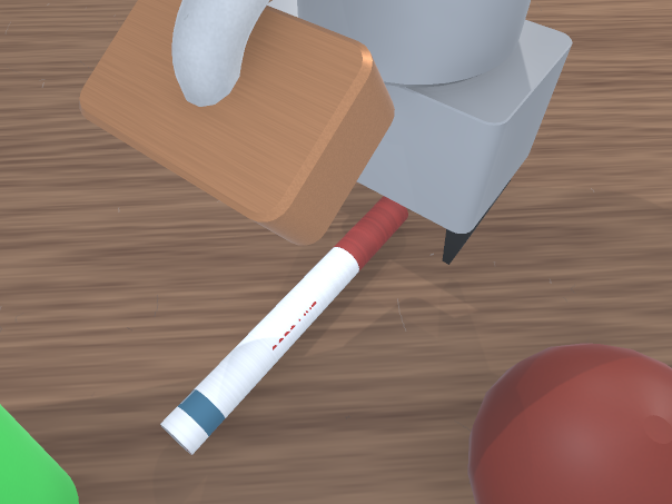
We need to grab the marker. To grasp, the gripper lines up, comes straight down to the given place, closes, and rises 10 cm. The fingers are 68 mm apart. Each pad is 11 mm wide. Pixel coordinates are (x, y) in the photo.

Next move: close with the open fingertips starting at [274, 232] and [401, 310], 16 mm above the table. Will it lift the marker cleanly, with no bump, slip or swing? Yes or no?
No
